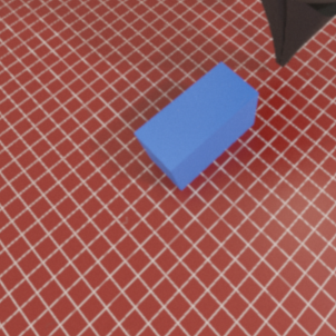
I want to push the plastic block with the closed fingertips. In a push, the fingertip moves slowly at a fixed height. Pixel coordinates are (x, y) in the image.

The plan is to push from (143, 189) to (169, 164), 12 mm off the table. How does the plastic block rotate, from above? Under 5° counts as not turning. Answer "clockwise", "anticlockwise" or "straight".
straight
